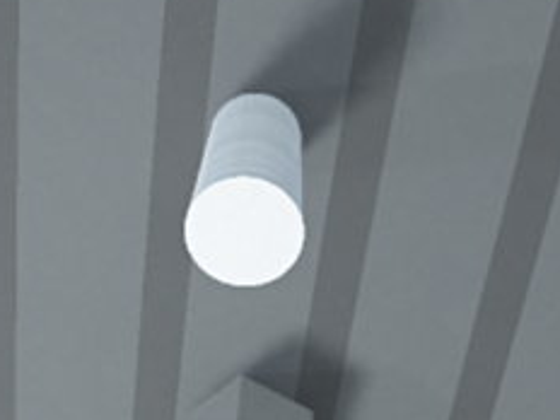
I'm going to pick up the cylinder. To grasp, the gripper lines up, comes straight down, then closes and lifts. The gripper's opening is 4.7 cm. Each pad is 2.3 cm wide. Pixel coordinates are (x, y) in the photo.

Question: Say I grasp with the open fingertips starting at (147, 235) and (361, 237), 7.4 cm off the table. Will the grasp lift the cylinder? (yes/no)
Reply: no
